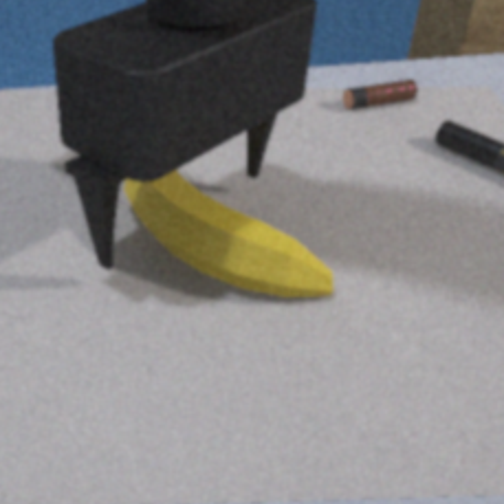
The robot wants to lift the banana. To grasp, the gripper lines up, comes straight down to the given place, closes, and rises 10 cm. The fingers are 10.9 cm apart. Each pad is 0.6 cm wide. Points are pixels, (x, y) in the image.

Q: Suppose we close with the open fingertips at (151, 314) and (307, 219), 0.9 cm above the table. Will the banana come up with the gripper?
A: Yes.
